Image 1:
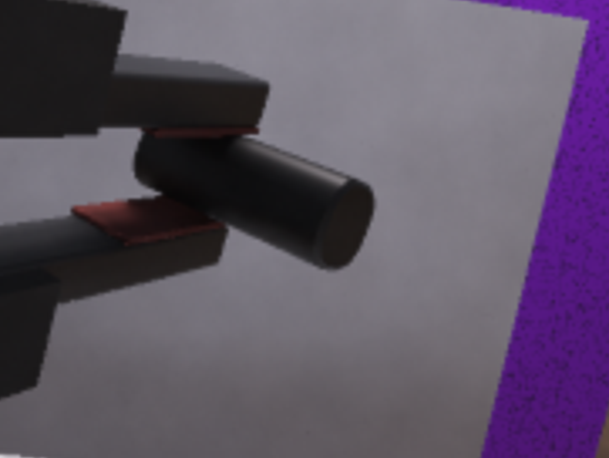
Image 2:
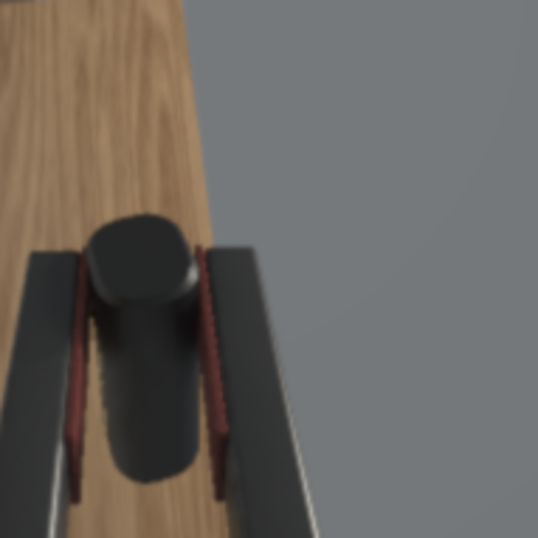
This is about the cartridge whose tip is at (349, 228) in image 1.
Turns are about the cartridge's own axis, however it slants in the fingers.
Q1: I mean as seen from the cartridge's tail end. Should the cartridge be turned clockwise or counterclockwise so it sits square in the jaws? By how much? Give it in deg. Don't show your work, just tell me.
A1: clockwise, 15°
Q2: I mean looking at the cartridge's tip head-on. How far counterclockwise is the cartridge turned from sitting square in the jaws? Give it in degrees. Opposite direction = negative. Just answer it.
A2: -15
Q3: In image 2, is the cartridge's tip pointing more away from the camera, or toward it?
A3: away
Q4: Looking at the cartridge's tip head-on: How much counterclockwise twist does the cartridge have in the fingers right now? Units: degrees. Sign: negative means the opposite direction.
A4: -15
